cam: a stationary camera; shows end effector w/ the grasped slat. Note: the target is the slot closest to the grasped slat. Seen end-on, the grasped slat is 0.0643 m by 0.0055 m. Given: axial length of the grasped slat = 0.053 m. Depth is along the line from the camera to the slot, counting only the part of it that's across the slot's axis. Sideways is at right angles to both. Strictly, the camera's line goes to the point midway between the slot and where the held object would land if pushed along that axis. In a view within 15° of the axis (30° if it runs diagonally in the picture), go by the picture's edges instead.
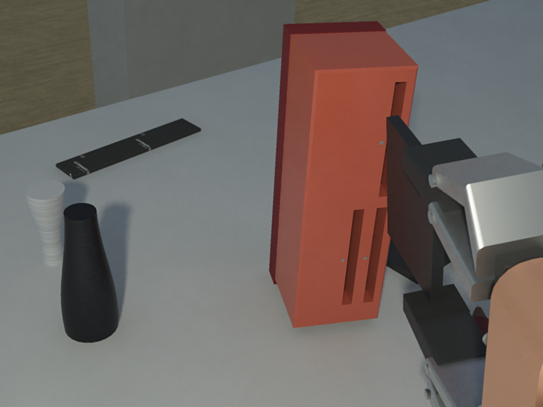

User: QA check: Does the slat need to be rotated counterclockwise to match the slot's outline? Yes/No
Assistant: No
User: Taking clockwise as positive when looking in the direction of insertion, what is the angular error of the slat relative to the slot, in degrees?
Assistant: -9°
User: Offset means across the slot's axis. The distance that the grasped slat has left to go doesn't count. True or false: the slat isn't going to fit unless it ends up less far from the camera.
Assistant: False
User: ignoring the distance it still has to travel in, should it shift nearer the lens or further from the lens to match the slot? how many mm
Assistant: further from the lens, 6.9 mm
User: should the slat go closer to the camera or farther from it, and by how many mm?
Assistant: farther from the camera, 6.9 mm
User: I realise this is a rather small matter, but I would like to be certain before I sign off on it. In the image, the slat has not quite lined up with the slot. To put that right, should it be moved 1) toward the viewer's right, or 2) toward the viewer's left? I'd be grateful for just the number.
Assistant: 1
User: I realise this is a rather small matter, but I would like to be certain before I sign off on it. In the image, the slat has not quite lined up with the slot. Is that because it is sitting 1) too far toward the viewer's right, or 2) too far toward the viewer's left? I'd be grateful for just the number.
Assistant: 2
